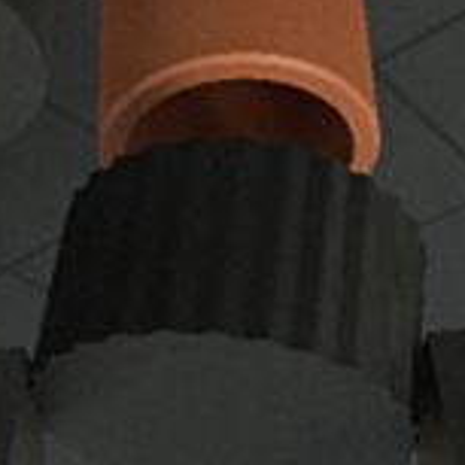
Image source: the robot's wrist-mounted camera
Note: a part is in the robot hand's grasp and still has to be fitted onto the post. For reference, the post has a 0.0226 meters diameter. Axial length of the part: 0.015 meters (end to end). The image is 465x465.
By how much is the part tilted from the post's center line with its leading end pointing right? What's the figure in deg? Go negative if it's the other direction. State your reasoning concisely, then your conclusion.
Leading end at (245, 253)
10 mm back along its center line: (229, 369)
If it were straight, that would be at (250, 370)
The difference has a component of 21.0 px left
At about 13.83 px/mm, that's 21.0 / 13.83 = 1.5 mm
Its rear end leans asin(1.5 / 10) = 9° that way, so its leading end points right
Final answer: +9
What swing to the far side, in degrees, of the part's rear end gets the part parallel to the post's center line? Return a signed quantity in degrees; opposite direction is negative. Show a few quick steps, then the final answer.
Leading end at (245, 253)
10 mm back along its center line: (229, 369)
If it were straight, that would be at (250, 370)
The difference has a component of 0.9 px to the near side
At about 6.25 px/mm, that's 0.9 / 6.25 = 0.1 mm
Its rear end leans asin(0.1 / 10) = 1° that way, so its leading end points to the far side
Final answer: +1
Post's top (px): (239, 157)
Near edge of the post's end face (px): (234, 62)
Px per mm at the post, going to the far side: 7.8
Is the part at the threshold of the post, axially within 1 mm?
No
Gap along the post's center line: 9.2 mm
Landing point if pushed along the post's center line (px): (240, 157)
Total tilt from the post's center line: 9°
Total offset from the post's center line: 0.0 mm
